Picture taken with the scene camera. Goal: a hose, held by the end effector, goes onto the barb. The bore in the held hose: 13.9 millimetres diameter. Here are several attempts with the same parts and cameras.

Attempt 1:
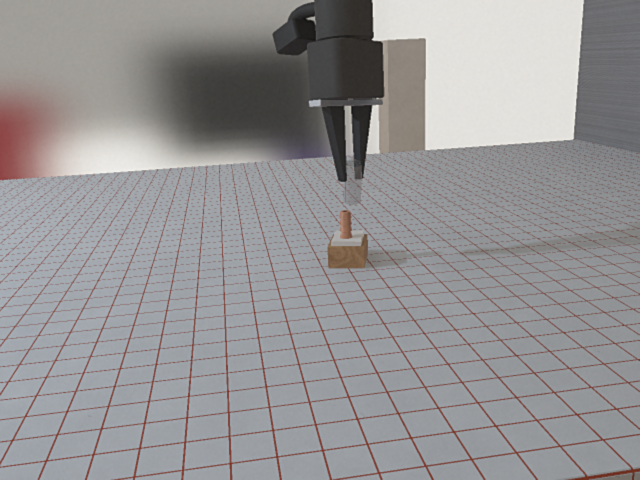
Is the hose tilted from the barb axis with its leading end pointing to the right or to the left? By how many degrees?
2° left
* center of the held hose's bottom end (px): [352, 200]
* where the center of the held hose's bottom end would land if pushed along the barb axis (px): [352, 212]

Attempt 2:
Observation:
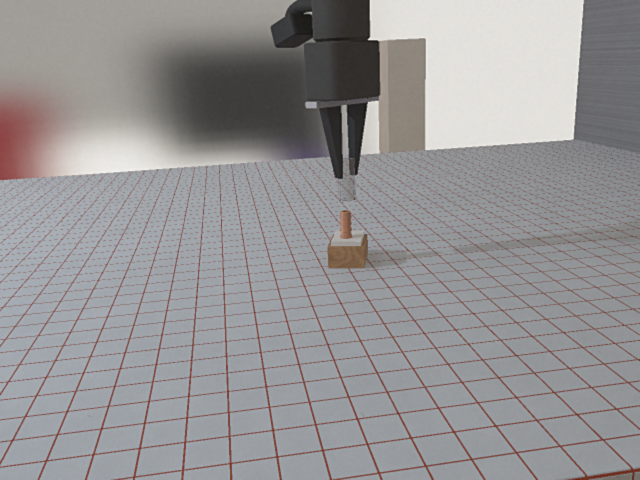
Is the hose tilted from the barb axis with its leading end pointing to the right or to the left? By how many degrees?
1° right
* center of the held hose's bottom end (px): [347, 199]
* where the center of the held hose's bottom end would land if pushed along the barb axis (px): [347, 211]

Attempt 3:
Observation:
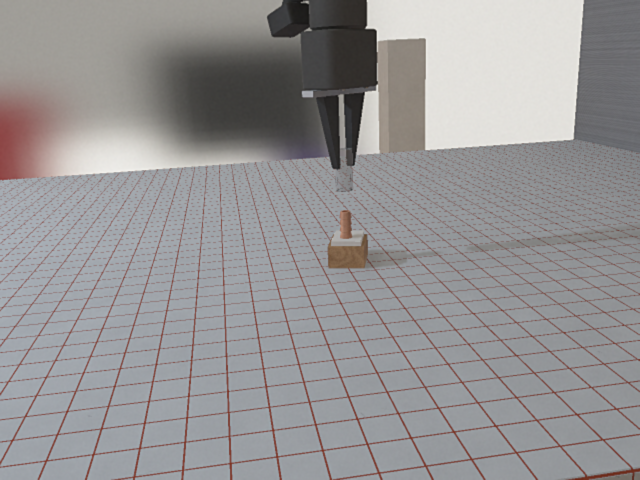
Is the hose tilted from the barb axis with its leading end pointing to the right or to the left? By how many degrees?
0°
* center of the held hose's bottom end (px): [344, 190]
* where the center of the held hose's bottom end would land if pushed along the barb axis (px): [345, 211]
